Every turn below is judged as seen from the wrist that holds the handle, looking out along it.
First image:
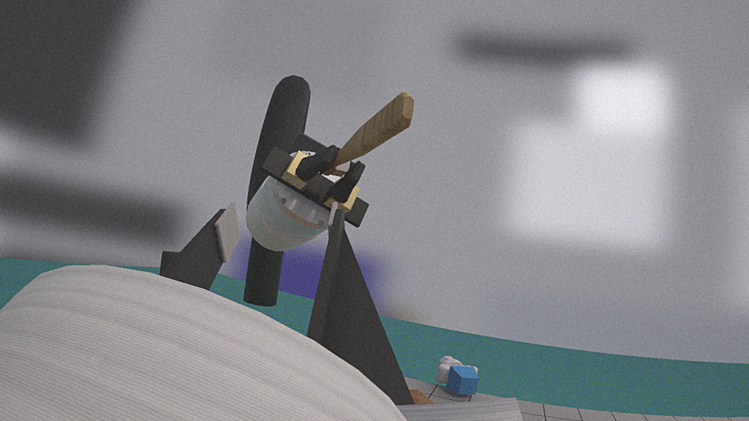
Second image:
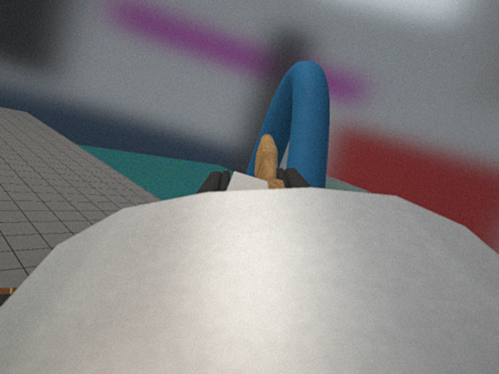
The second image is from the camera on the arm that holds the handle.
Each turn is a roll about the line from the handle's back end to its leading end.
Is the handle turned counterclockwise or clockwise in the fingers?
Clockwise
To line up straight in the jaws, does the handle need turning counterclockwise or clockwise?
Counterclockwise
